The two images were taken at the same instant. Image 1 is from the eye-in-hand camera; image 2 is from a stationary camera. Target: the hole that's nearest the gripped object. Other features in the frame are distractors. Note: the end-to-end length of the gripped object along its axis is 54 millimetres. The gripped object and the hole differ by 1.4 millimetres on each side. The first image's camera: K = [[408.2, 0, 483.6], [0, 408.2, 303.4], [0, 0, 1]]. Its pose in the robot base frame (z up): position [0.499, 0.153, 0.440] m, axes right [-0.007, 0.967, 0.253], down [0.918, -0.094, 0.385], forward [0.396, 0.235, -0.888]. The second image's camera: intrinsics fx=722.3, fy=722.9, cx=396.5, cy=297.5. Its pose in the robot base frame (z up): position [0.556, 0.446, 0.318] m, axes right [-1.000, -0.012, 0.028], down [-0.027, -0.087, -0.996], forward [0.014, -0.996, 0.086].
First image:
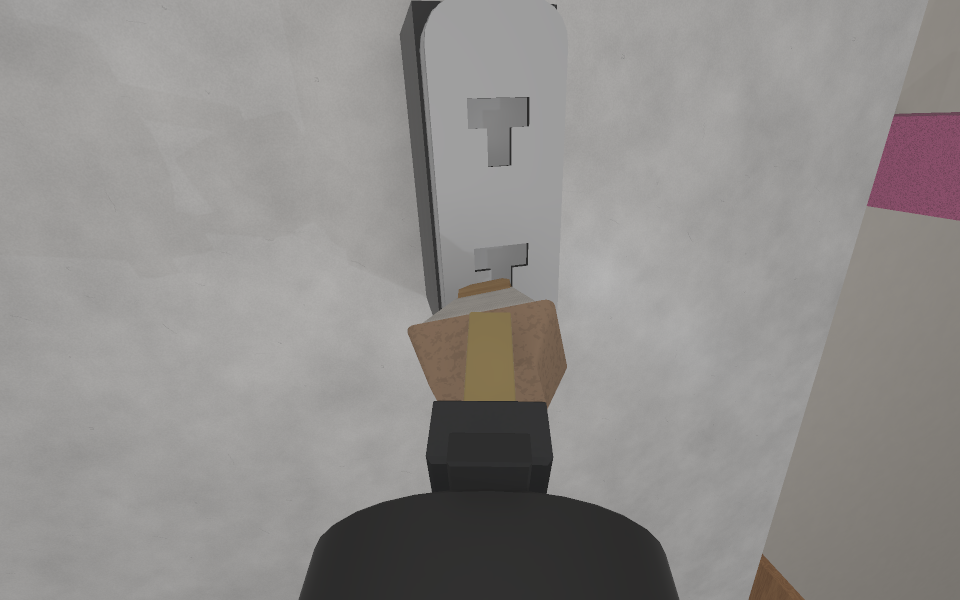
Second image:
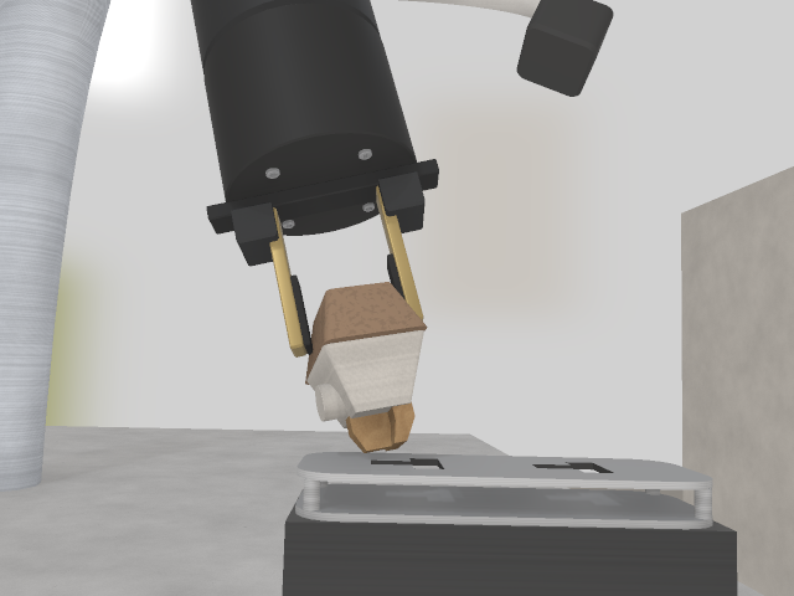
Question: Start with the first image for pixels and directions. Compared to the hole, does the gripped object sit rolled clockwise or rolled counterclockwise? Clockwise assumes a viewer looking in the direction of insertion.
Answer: Counterclockwise
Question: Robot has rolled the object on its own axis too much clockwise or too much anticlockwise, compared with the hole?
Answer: anticlockwise
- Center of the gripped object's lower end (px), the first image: (490, 293)
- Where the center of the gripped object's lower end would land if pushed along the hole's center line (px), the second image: (383, 459)
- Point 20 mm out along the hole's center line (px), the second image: (407, 402)
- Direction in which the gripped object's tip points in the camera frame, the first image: [0.01, -0.62, 0.78]
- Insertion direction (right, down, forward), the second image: [-0.03, 1.00, -0.09]
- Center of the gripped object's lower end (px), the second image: (384, 448)
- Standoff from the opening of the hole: 3.8 mm
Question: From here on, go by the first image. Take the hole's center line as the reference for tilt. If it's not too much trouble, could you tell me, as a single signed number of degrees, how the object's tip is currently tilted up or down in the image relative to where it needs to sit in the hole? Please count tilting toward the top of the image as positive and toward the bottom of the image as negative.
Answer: +15.2°
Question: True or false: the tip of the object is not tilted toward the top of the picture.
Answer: False
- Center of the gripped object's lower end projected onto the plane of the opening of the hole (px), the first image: (487, 290)
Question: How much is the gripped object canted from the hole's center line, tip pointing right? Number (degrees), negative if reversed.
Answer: +15.0
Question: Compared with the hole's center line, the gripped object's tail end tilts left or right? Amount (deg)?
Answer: Left, 15.0°
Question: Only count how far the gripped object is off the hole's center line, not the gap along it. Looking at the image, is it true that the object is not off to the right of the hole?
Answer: Yes
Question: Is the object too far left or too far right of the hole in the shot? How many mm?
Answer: Left, 6.2 mm
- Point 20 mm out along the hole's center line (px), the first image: (517, 289)
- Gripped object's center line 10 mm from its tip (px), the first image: (490, 309)
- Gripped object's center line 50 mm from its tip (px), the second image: (352, 313)
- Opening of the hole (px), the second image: (406, 462)
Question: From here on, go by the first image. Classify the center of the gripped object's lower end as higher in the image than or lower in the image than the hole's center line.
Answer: Lower
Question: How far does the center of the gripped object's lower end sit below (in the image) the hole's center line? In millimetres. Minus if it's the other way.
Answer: +7.5
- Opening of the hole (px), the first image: (502, 272)
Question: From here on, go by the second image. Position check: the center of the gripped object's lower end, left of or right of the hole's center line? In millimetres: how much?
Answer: Left, 7.5 mm
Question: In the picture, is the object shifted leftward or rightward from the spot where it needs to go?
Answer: It's shifted leftward.
